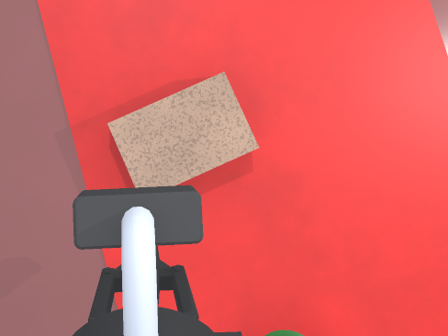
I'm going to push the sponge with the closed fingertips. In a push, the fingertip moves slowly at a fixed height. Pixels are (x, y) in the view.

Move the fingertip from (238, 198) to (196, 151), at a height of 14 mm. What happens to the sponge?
It slides along with almost no turn.
